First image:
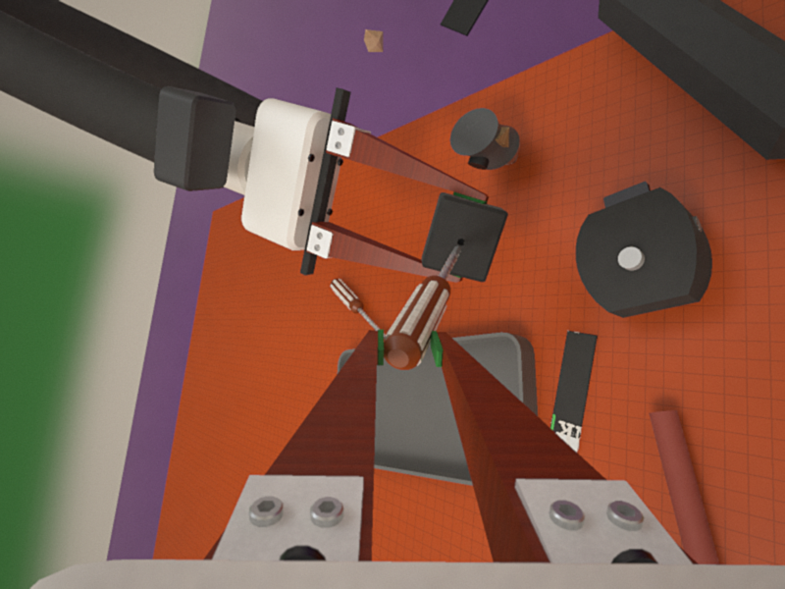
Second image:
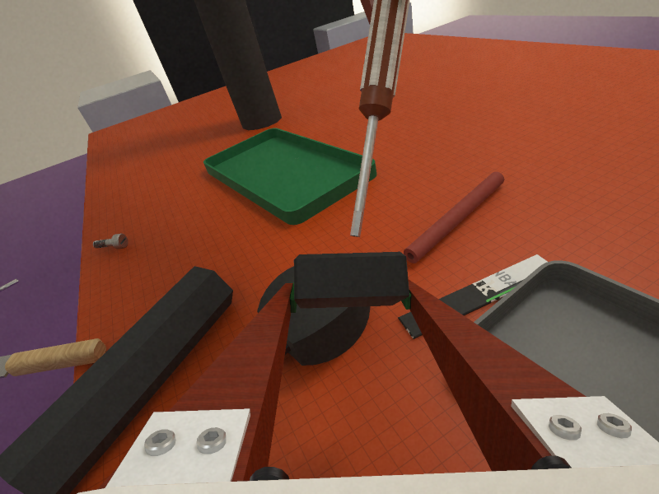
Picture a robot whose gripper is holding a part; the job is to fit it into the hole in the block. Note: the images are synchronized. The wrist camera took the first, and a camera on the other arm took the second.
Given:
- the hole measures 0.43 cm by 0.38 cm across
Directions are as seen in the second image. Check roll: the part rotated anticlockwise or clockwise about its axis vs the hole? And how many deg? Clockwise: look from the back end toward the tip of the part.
Can't tell exactly from this view: somewhere between 22° clockwise and 10° anticlockwise. I'd look again from closer, or from another side.
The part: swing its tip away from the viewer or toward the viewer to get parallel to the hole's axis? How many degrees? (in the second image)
toward, 13°
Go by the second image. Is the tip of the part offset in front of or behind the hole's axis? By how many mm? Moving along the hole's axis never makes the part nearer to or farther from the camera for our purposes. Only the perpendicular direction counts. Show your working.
The second image: tip at [355, 236], hole at [350, 261]
The first image: tip at [457, 249], hole at [461, 242]
Let g be the gap along the axis, d the offset away from the second image's camera, and s the offset to the right in the second image
s ≈ 2.3 mm
In the second image it looks 9.9 mm out along the axis: 0.98 g - 0.21 d = 9.9
In the first image it looks 2.3 mm out along the axis: 0.24 g + 0.73 d + 0.64 s = 2.3
Solving: g = 9.7 mm, d = -2.0 mm
Answer: in front, 2.0 mm
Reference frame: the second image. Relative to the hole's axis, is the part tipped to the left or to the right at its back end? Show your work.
Tip at [355, 236]
50 mm back along its center line: [374, 112]
If it were straight, that would be at [349, 124]
The difference has a component of 24.3 px to the right
At about 2.43 px/mm, that's 24.3 / 2.43 = 10.0 mm
Its back end leans asin(10.0 / 50) = 12° that way, so its tip points to the left
Answer: right
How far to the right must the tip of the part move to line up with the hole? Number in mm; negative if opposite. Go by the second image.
-2.3
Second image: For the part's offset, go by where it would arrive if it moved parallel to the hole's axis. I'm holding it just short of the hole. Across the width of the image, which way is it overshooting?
To the right.
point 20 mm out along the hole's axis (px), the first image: [465, 250]
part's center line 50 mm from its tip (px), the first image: [436, 288]
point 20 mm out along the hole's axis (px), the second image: [348, 213]
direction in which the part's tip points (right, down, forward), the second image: [-0.15, 0.99, -0.01]
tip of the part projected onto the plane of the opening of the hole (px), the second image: [356, 260]
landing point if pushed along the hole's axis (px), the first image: [456, 245]
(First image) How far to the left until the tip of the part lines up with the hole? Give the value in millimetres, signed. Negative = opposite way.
-2.7
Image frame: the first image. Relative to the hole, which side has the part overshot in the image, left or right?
Left
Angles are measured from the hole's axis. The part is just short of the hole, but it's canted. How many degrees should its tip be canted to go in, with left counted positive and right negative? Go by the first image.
+16°
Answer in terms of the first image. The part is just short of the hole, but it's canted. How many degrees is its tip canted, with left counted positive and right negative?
-16°
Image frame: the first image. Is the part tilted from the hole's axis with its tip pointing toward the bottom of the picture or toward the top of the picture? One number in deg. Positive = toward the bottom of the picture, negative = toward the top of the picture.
-7
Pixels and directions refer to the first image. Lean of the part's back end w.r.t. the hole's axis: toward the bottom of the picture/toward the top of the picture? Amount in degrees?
down, 7°
